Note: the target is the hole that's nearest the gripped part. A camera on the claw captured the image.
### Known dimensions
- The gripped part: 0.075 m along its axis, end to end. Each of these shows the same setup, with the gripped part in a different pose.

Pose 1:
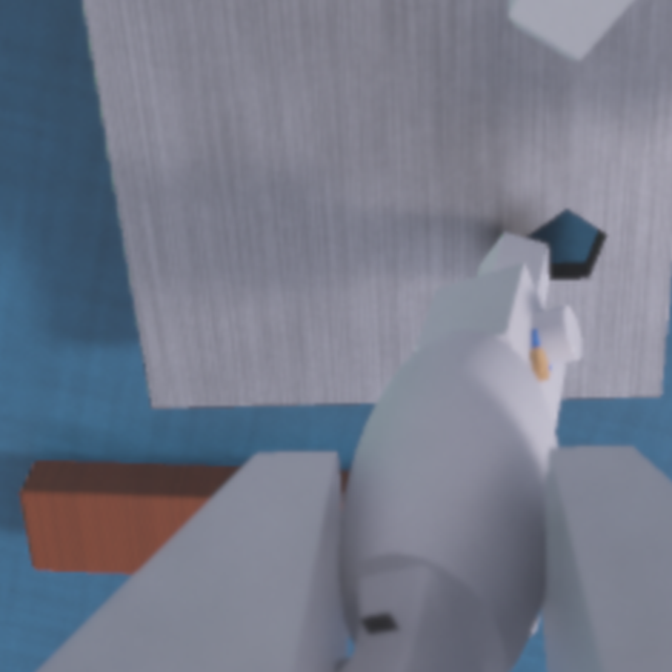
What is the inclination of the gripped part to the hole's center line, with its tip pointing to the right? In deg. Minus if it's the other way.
10
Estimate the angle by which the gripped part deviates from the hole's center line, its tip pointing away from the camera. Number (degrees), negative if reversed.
0
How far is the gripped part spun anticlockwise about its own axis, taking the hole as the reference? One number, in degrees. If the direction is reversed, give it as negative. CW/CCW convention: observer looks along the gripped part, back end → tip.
21
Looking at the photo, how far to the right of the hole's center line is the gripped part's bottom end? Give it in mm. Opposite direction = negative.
-5.8
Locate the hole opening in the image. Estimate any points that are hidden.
(565,248)
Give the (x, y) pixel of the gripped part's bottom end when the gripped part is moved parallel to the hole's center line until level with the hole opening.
(516,250)
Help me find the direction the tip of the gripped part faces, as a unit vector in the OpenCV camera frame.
[0.24, -0.58, 0.78]
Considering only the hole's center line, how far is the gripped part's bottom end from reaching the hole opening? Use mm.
3.5 mm

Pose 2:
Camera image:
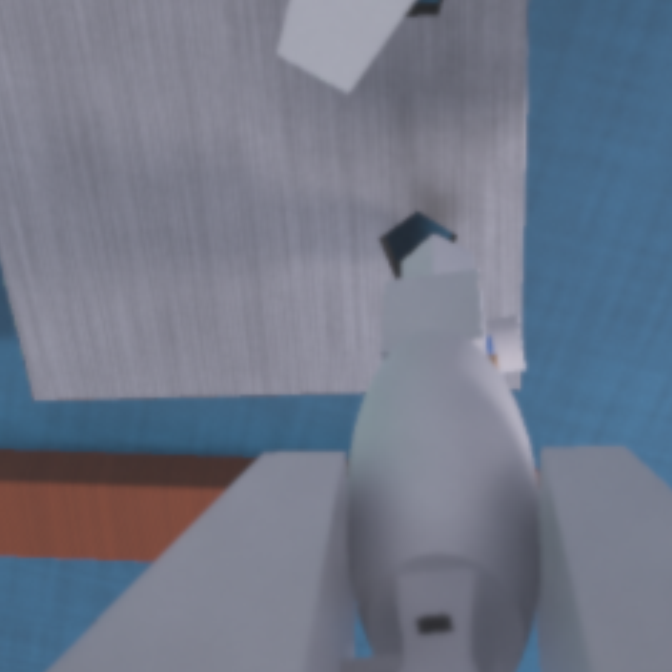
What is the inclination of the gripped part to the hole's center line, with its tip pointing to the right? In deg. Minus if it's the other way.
0
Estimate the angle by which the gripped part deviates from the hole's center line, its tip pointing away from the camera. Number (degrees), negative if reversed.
0
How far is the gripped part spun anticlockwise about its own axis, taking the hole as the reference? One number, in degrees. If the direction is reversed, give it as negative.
7
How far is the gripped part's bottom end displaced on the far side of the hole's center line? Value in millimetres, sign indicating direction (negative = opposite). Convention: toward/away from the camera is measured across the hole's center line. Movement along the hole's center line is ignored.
-1.1
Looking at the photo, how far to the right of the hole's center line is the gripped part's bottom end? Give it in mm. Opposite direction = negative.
2.5
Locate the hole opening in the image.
(418,248)
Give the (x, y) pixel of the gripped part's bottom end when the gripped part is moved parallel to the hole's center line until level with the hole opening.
(438,240)
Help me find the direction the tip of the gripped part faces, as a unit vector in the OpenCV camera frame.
[0.06, -0.58, 0.81]
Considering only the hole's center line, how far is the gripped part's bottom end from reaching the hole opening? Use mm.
6.8 mm

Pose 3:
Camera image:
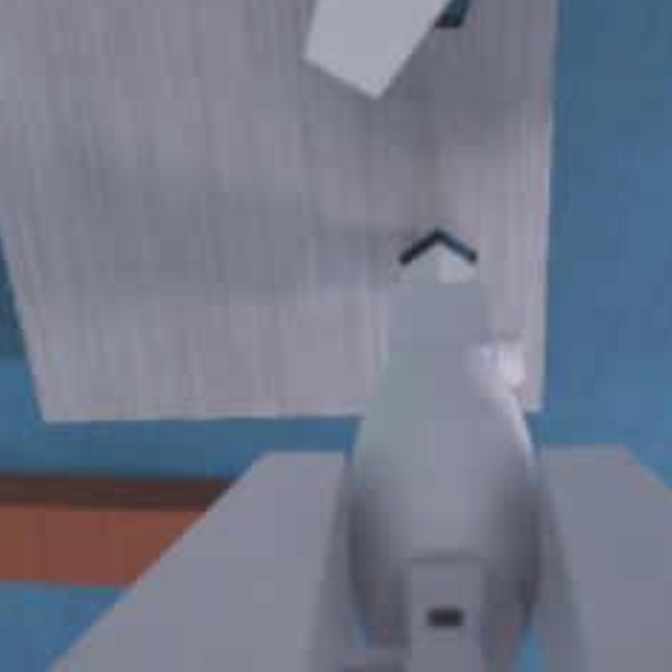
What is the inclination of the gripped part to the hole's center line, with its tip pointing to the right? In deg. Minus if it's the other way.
0
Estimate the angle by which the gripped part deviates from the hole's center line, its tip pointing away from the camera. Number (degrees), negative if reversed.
0
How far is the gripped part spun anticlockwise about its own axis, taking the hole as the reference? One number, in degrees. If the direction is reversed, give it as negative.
0
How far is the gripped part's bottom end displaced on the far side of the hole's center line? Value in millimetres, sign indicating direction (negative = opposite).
0.0
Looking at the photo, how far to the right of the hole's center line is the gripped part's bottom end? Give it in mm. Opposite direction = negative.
0.0
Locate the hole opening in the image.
(438,267)
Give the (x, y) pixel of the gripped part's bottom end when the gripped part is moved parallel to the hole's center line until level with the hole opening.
(438,267)
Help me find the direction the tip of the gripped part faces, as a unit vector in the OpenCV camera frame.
[0.07, -0.56, 0.82]
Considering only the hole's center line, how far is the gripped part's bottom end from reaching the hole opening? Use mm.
2.4 mm
